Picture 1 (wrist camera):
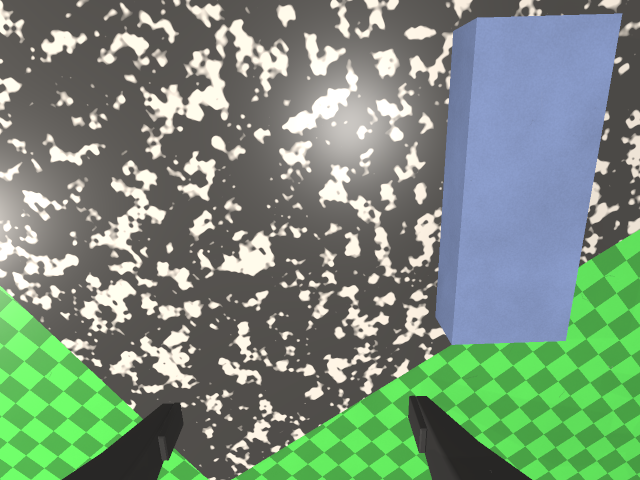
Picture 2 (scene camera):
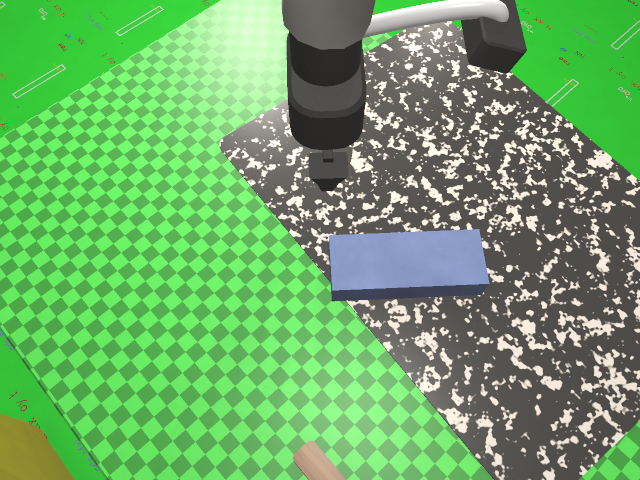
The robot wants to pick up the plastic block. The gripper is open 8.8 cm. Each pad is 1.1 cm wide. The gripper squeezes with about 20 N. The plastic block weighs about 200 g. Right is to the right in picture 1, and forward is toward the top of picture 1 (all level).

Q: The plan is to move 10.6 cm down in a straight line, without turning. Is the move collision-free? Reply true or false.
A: false
